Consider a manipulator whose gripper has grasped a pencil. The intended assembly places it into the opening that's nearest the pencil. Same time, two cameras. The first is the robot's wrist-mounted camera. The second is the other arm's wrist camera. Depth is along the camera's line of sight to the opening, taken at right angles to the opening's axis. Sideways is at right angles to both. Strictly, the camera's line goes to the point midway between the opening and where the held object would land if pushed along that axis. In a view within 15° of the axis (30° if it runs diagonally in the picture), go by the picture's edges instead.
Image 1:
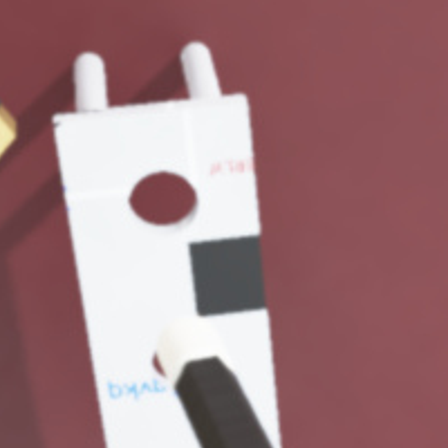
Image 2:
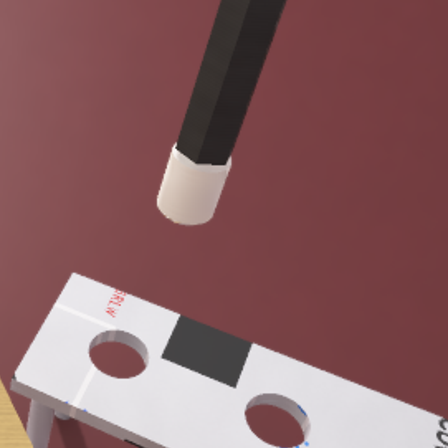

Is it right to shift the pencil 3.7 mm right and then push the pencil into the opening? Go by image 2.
Not yet. That move goes the wrong way. Tilt the pencil's tail end 8° towards the camera, pivoting on its leading end. Move the pencil 3.7 mm left. Then slide it straight in.
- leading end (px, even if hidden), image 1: [185, 341]
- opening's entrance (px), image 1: [163, 203]
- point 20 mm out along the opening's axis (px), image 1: [171, 256]
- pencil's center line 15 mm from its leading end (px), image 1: [210, 392]
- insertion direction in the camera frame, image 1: [-0.20, -0.51, 0.84]
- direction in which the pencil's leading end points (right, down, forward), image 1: [-0.34, -0.49, 0.80]
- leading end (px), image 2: [183, 211]
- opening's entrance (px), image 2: [118, 353]
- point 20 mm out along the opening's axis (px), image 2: [137, 286]
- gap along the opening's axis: 40.4 mm
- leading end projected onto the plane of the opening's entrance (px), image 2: [137, 360]
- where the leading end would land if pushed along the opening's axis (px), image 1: [167, 224]
